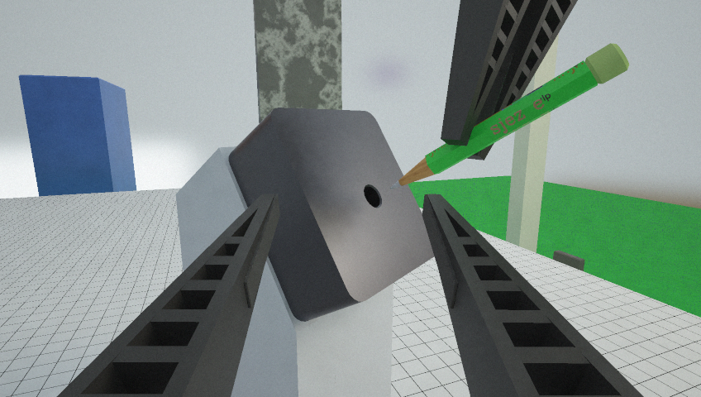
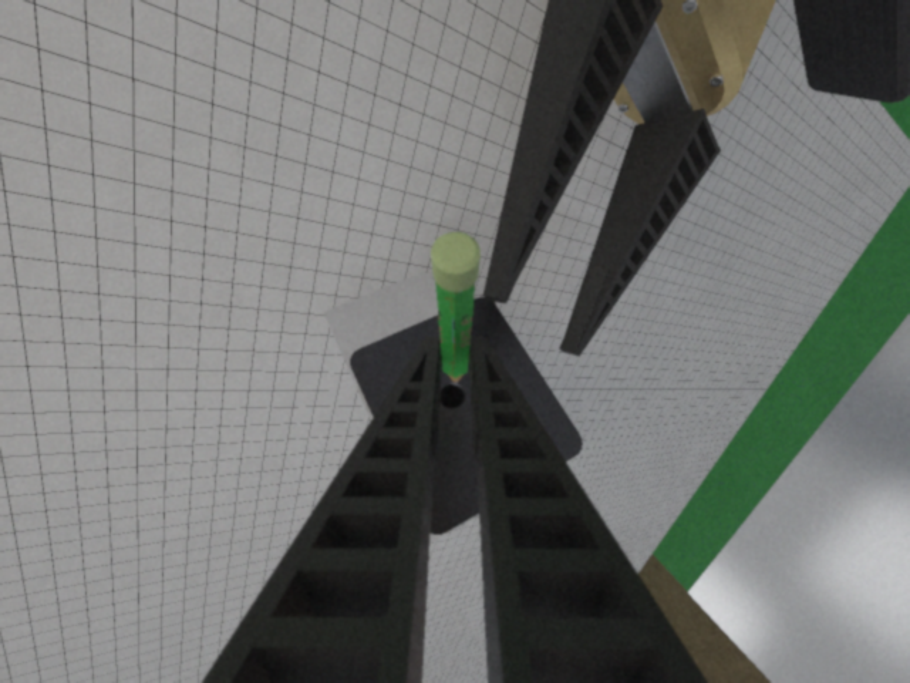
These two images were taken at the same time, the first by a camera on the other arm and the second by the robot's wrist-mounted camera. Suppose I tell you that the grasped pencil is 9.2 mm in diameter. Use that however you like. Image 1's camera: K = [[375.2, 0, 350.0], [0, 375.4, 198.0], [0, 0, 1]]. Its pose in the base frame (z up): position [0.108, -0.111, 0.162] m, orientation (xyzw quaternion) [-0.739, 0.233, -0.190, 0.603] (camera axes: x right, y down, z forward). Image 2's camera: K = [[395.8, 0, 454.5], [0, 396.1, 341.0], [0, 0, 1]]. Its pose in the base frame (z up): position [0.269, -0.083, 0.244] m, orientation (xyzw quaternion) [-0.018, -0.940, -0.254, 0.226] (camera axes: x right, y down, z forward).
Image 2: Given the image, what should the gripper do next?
Tilt the grasped pencil's rear end 3° right and 4° to the far side, pivoting on its leading end. Shift the grasped pencil 2 mm to the near side. Then guide it straight in.

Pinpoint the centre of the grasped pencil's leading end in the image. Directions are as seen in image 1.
(391, 188)

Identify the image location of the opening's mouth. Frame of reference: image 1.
(373, 196)

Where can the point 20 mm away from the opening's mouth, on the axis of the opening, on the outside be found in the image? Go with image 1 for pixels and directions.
(408, 175)

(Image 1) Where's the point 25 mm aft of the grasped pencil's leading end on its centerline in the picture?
(442, 158)

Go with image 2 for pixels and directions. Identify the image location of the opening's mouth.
(451, 395)

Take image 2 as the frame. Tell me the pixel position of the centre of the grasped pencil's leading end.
(455, 382)

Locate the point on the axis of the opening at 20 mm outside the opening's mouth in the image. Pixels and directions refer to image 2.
(455, 378)

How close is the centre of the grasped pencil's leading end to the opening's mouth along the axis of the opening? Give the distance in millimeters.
11 mm

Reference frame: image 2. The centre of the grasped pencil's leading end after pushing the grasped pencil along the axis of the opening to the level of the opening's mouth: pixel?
(453, 391)

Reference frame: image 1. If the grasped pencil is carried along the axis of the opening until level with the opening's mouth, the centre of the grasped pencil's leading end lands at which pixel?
(372, 199)

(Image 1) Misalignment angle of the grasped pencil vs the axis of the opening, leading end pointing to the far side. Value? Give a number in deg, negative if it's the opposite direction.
-5

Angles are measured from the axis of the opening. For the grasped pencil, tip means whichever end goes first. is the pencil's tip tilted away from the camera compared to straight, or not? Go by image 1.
no
